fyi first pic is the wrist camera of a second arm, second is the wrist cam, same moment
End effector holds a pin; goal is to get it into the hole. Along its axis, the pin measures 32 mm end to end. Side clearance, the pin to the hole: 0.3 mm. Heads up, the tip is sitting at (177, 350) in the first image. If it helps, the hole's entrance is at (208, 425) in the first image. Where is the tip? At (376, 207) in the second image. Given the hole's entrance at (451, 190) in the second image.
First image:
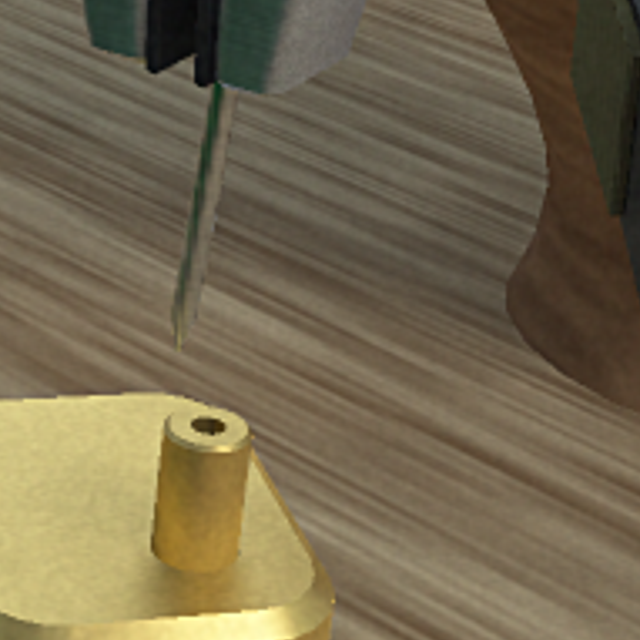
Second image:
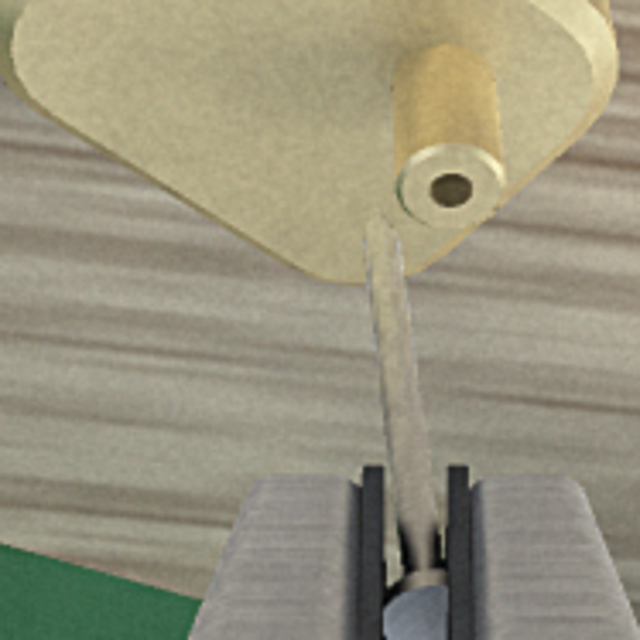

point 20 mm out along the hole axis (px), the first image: (235, 190)
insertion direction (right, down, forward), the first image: [-0.10, 0.93, 0.35]
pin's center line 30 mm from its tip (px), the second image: (425, 582)
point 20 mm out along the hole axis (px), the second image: (467, 417)
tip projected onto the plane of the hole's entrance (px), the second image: (375, 165)
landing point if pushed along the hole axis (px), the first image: (172, 396)
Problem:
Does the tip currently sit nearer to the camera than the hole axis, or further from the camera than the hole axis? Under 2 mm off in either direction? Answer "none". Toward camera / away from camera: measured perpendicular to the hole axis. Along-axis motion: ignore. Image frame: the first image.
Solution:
further
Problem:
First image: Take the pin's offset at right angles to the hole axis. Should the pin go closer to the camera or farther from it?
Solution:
Closer
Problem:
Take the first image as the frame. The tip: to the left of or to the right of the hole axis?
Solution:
left
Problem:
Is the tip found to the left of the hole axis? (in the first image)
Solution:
yes
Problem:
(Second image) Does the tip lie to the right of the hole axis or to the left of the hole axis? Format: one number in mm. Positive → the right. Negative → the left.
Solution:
-5
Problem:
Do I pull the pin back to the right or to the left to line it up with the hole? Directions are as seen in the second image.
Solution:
right
